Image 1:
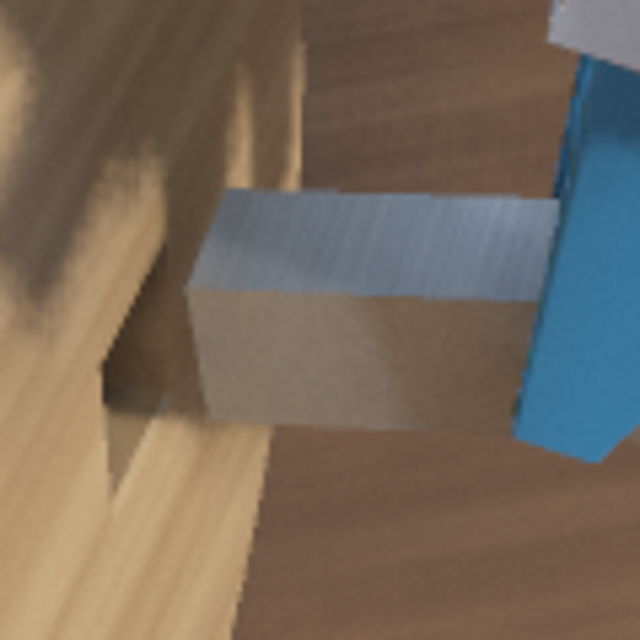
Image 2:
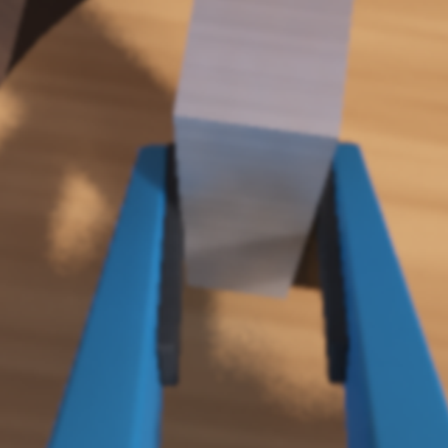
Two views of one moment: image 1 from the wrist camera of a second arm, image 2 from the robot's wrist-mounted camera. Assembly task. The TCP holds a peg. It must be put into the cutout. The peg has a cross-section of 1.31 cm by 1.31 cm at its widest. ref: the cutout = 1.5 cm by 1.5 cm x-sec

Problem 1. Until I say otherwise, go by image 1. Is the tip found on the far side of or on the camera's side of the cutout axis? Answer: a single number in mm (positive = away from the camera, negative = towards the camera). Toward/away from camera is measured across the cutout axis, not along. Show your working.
Image 1: tip at (217, 304), cutout at (139, 381)
Image 2: tip at (243, 243), cutout at (281, 229)
Let g be the gap along the axis, d the offset away from image 1's camera, and s the offset downward in image 1
s ≈ -7.0 mm
In image 1 it looks 5.1 mm out along the axis: 0.96 g + 0.27 d = 5.1
In image 2 it looks -4.1 mm across the axis (right is positive): -0.9 d + 0.44 s = -4.1
Solving: g = 5.0 mm, d = 1.1 mm
Final answer: 1.1
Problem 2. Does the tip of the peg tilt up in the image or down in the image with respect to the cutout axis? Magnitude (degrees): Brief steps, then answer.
Tip at (217, 304)
20 mm back along its center line: (465, 314)
If it were straight, that would be at (463, 343)
The difference has a component of 29.5 px up in the image
At about 12.88 px/mm, that's 29.5 / 12.88 = 2.3 mm
Its rear end leans asin(2.3 / 20) = 7° that way, so its tip points down in the image
Final answer: Down, 7°
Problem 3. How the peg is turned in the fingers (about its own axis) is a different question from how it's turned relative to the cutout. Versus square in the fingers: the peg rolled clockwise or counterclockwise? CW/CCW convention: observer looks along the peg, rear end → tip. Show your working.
Across its tip, its midline runs from (206, 237) to (227, 369)
Square in the fingers, that would run from (203, 245) to (230, 361)
So it's rolled about 8° clockwise
Final answer: Clockwise
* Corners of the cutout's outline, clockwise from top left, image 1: (163, 250), (172, 394), (115, 512), (103, 366)
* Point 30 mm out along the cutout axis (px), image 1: (509, 443)
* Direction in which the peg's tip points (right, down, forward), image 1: [-0.95, -0.03, 0.30]
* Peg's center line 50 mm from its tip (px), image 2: (259, 113)
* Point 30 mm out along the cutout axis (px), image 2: (316, 143)
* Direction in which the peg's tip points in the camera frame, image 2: [-0.04, 0.42, 0.90]
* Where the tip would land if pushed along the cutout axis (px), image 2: (239, 255)
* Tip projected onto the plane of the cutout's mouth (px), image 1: (157, 294)
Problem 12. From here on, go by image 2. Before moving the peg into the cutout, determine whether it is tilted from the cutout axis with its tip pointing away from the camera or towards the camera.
Away
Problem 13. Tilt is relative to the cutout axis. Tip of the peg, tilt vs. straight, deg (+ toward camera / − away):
-6°
